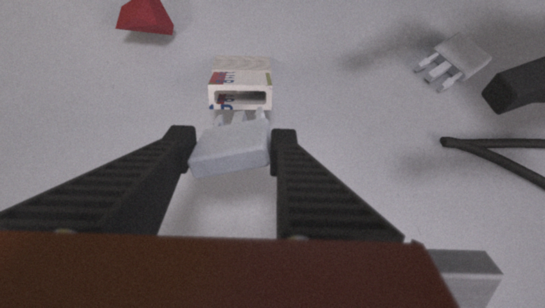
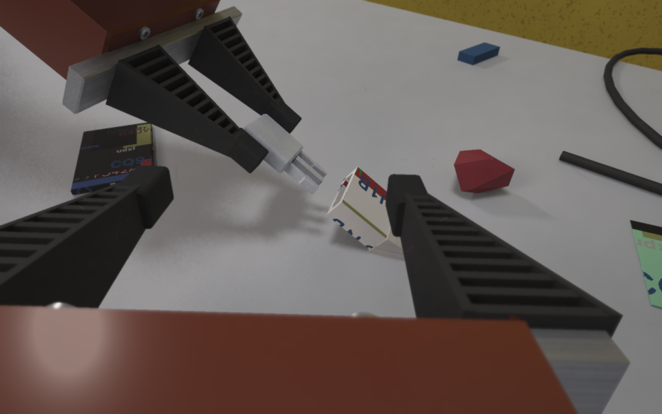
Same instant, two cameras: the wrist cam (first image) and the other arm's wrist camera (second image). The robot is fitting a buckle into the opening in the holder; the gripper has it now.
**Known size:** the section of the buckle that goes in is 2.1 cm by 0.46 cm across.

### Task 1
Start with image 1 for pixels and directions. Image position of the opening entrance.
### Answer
(240, 97)
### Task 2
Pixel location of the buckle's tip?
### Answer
(241, 115)
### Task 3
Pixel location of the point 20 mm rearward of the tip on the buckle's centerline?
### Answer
(235, 136)
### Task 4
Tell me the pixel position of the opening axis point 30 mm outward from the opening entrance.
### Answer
(238, 122)
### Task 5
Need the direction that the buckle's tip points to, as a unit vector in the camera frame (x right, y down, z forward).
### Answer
[0.01, -0.48, 0.88]
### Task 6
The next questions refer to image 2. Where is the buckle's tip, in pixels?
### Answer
(320, 183)
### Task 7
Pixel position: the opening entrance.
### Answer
(342, 189)
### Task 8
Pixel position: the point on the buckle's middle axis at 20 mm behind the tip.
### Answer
(286, 154)
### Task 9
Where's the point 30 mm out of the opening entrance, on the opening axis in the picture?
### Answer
(290, 146)
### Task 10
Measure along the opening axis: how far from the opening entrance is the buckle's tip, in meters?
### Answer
0.009 m
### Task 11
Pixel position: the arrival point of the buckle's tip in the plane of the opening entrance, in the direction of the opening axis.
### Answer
(335, 196)
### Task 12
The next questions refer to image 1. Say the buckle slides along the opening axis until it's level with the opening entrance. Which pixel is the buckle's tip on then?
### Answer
(241, 108)
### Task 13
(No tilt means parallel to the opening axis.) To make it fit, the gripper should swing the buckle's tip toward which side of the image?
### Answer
Left
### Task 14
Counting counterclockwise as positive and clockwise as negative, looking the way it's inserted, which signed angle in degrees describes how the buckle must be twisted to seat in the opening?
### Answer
-14°
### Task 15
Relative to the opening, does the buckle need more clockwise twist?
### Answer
Yes.
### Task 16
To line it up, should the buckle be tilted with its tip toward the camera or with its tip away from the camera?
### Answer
Tilt it 2° with its tip away from the camera.
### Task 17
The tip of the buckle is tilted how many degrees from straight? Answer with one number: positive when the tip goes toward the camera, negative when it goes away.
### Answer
+2°
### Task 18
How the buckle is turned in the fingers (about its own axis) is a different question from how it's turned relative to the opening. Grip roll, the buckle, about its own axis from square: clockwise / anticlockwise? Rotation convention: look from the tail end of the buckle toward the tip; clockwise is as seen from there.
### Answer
Anticlockwise
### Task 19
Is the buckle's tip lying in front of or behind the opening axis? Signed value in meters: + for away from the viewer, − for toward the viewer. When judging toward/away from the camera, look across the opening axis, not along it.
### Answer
0.005
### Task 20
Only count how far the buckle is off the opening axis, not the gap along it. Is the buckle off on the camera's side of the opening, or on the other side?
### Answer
the other side
